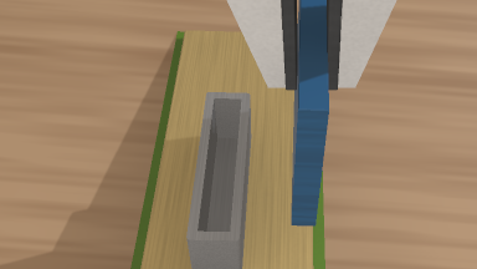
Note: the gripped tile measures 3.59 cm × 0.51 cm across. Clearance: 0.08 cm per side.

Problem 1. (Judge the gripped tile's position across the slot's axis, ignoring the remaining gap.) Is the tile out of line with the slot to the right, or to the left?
right
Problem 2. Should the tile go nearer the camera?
No
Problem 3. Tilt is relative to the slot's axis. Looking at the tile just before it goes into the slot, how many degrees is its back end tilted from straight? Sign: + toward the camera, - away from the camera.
+3°
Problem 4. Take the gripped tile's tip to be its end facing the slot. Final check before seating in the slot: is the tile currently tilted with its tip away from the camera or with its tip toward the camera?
It is tilted with its tip 3° away from the camera.
